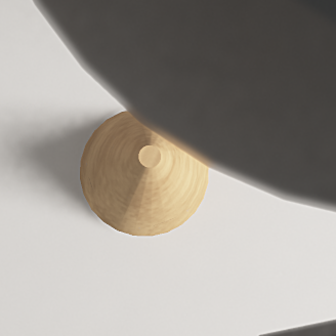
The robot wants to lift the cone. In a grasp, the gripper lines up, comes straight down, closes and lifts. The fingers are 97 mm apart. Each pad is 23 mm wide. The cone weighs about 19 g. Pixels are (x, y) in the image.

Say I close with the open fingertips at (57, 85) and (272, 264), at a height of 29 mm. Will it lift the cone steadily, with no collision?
Yes.
